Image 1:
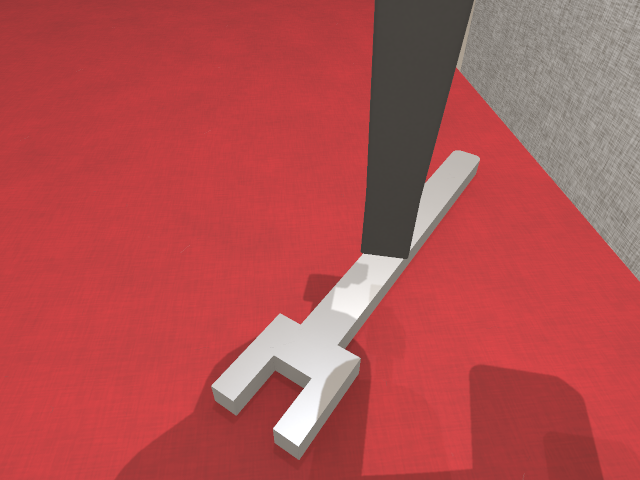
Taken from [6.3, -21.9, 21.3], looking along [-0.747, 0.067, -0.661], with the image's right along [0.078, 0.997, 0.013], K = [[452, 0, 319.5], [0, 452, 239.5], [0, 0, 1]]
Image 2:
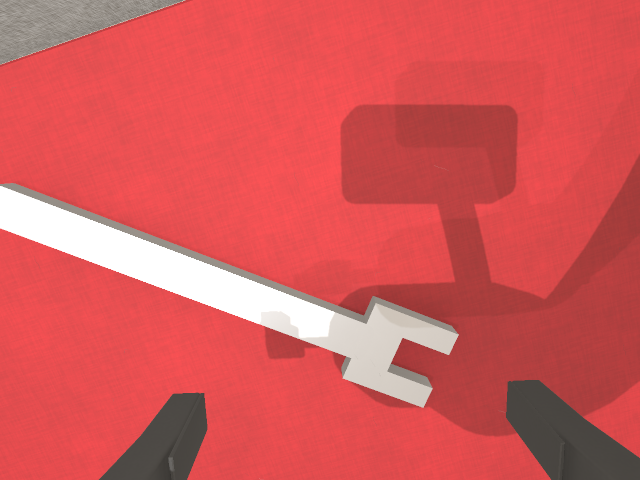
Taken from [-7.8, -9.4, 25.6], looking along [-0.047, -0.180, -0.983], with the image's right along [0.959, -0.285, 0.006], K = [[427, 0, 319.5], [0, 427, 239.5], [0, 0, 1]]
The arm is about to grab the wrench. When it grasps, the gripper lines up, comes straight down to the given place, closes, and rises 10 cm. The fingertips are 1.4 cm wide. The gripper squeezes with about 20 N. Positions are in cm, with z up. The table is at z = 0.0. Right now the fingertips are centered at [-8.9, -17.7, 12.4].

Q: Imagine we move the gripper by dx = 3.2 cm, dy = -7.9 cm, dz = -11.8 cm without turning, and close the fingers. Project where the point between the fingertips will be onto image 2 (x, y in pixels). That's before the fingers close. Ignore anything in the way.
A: [421, 395]

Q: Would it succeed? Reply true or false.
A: false

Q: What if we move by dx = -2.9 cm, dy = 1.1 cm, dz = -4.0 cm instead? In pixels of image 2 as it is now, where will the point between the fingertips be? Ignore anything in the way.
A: [274, 346]

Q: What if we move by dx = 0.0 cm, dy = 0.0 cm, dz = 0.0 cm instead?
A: [356, 406]
